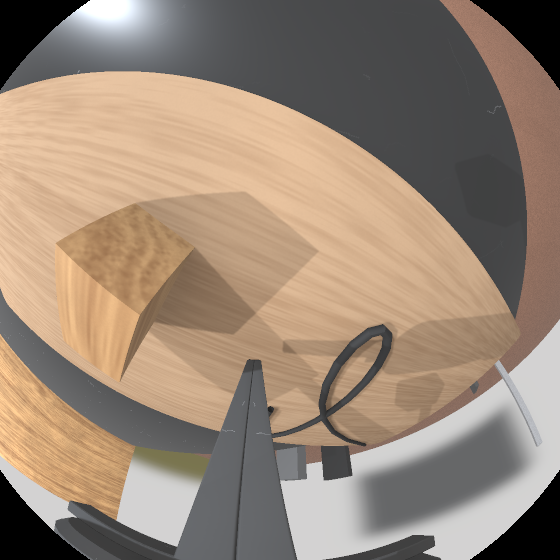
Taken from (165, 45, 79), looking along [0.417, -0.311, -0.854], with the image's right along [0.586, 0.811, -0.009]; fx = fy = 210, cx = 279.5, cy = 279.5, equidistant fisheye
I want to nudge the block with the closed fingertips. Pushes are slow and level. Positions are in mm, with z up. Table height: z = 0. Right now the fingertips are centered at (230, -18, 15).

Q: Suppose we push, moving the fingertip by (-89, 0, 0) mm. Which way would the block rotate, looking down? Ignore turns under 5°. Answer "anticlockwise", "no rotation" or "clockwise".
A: anticlockwise

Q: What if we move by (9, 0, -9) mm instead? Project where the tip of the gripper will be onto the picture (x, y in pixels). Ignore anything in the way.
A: (267, 358)

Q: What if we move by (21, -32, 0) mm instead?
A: (239, 394)

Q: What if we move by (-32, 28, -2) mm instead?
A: (257, 295)

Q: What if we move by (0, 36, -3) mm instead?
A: (315, 332)
